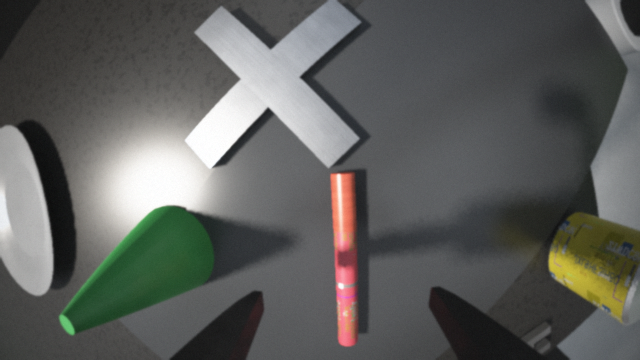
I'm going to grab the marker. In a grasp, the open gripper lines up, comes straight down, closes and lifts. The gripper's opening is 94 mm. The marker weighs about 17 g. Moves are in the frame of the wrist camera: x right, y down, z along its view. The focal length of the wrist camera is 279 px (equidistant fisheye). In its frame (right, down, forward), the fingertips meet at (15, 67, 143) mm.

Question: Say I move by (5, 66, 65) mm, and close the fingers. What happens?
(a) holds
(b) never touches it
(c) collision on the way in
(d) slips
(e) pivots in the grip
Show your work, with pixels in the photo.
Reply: Open fingertips: (288, 337) and (399, 335)
Their height above the table: 8 mm
Way in: clear.
The fingers overlap it by 8 mm from their tips.
Width at the pads: 15 mm
Once gripped, the pads press on it head-on.
Weight: about 17 g
Center of mass: (346, 267), 68 mm horizontally from the middle of where it's gripped
The pads can hold that.
Answer: a

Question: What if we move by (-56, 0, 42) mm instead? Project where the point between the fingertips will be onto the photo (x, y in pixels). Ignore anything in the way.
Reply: (261, 275)

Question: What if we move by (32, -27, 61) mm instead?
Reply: (382, 232)
